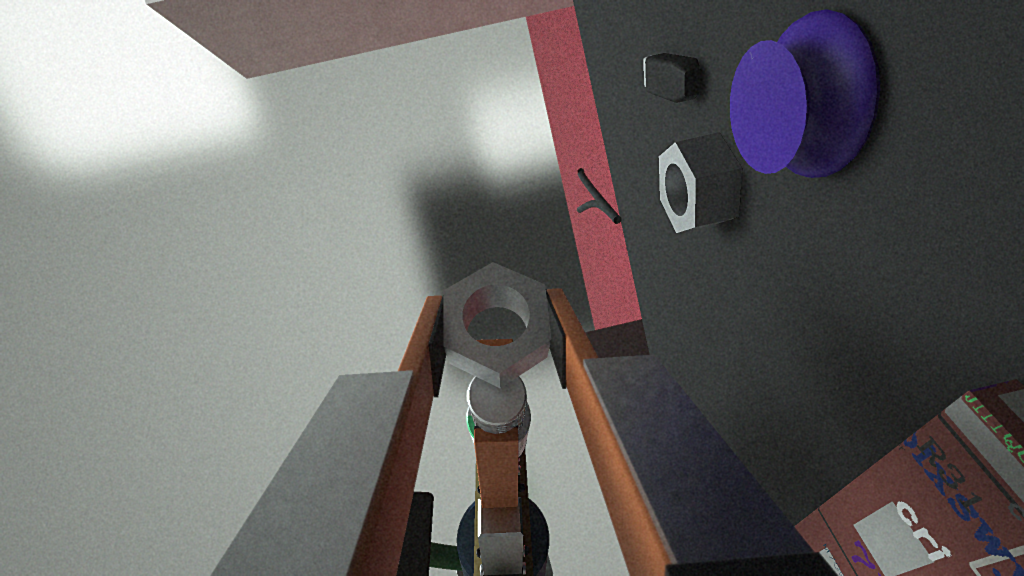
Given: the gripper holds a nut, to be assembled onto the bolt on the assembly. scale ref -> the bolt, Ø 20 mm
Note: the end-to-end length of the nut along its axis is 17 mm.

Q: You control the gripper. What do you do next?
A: Shift the nut 1.4 mm left and 19.6 mm to the near side. Then slide it straight on.
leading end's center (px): (497, 334)
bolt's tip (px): (496, 394)
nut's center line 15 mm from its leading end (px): (496, 316)
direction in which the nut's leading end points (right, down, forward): [-0.01, 0.46, 0.89]
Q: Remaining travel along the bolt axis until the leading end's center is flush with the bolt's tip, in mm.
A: Unclear when looking along the axis: about 0 to 11 mm. A look from the side would help.
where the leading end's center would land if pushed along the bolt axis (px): (497, 337)
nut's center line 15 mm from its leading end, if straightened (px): (496, 316)
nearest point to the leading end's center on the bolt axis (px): (496, 392)
